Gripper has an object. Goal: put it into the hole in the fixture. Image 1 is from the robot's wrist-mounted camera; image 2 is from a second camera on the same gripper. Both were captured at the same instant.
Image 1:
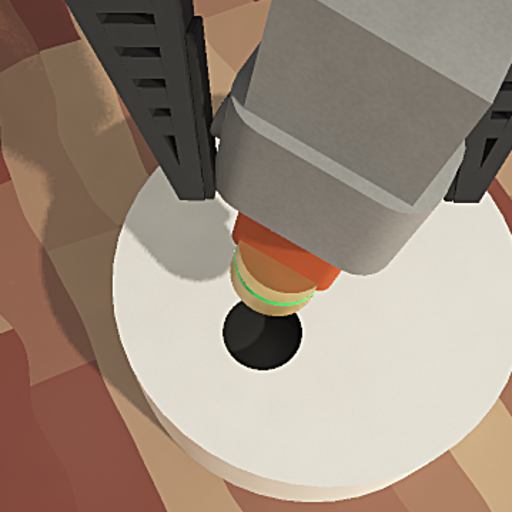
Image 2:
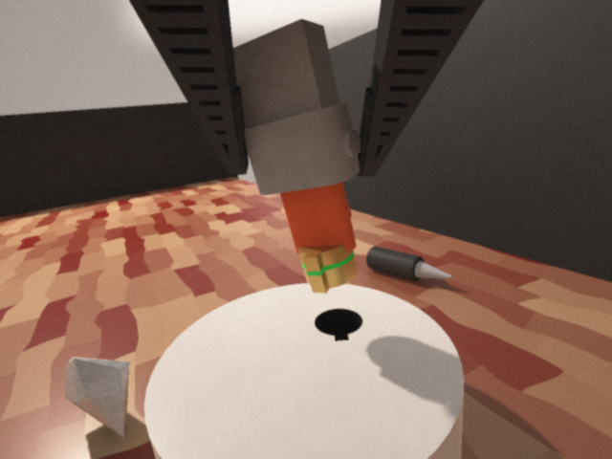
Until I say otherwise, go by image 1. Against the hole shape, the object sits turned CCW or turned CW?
CW

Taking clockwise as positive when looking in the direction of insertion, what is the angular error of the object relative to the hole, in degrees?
25.6°

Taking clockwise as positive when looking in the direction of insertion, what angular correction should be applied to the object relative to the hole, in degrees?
-25.6°

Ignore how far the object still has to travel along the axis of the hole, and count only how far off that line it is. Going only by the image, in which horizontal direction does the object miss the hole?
Rightward

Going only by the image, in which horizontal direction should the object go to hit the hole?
Leftward

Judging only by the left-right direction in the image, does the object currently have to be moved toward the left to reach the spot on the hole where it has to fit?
Yes

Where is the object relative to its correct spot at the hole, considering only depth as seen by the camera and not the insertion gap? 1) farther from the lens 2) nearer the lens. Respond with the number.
1

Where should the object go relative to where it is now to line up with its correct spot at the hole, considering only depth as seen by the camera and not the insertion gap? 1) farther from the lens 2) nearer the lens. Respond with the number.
2

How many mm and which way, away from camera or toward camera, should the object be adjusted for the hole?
5.4 mm toward the camera.

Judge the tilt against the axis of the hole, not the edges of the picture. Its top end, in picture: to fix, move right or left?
left

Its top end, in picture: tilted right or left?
right

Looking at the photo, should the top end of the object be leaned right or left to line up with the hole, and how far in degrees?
Left, 8.2°
